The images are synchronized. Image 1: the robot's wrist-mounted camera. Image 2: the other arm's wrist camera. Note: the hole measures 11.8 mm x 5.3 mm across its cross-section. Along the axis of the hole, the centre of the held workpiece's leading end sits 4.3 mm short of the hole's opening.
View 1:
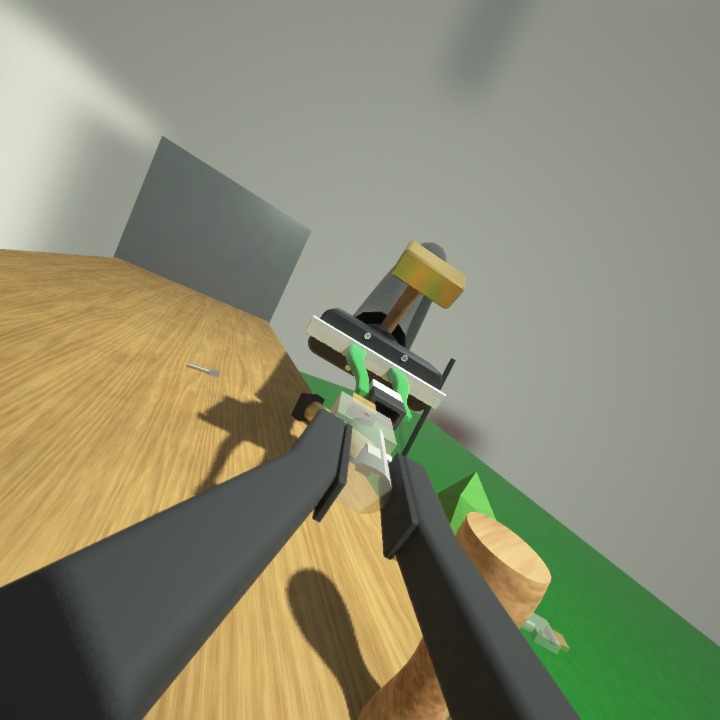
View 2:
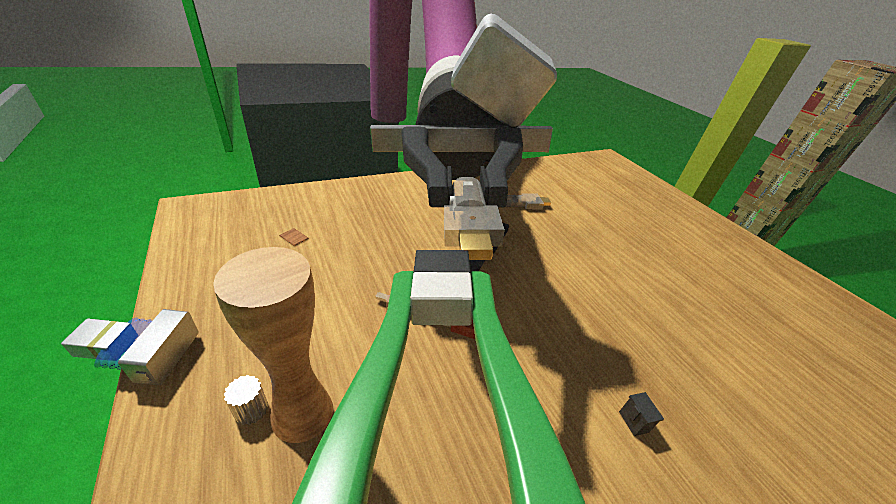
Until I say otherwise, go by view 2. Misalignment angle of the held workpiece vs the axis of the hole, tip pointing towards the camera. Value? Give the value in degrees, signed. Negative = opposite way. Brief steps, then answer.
Tip at x=476, y=254
50 mm back along its center line: x=467, y=193
If it were straight, that would be at x=468, y=192
The difference has a component of 0.3 px away from the camera
At about 2.02 px/mm, that's 0.3 / 2.02 = 0.1 mm
Its tail end leans asin(0.1 / 50) = 0° that way
Final answer: 0
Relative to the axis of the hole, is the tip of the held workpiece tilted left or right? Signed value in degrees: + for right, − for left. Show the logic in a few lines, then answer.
Tip at x=476, y=254
50 mm back along its center line: x=467, y=193
If it were straight, that would be at x=468, y=192
The difference has a component of 1.9 px left
At about 2.21 px/mm, that's 1.9 / 2.21 = 0.9 mm
Its tail end leans asin(0.9 / 50) = 1° that way, so its tip points right
Final answer: +1
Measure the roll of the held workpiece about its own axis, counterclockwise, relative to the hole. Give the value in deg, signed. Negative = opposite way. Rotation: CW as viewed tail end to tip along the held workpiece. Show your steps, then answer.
Across its tip, its midline runs from x=461, y=254 to x=491, y=254
Matched to the hole, that would run from x=461, y=254 to x=491, y=254
So it's rolled about 0°
Final answer: 0
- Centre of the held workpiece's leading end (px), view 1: x=361, y=402
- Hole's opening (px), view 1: x=384, y=412
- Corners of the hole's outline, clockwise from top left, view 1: x=376, y=401, x=399, y=414, x=392, y=424, x=369, y=411
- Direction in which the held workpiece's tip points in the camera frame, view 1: [-0.01, -0.20, 0.98]
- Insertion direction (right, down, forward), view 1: [0.00, -0.19, 0.98]
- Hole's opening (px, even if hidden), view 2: x=442, y=262
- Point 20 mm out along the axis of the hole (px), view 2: x=442, y=231
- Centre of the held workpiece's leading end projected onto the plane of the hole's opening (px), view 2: x=477, y=262
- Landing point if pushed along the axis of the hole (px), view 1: x=361, y=398
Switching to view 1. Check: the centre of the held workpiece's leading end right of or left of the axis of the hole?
Left
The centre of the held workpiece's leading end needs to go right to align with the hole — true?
Yes
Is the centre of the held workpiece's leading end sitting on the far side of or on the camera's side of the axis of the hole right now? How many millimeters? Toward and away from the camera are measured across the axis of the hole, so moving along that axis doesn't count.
Camera's side, 7.1 mm
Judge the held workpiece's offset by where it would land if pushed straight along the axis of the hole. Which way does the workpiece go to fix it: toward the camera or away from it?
Away from the camera, 7.1 mm.
